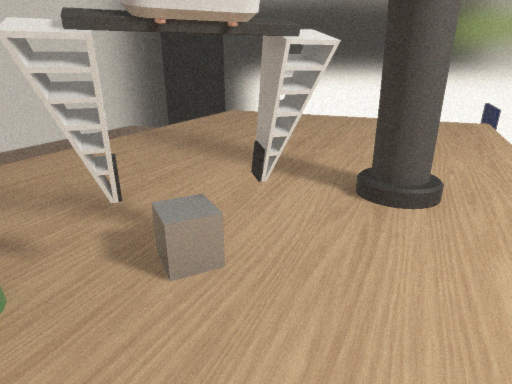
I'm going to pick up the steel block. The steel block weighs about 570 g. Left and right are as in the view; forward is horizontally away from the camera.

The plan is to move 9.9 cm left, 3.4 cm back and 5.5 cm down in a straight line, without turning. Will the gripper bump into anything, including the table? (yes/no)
yes
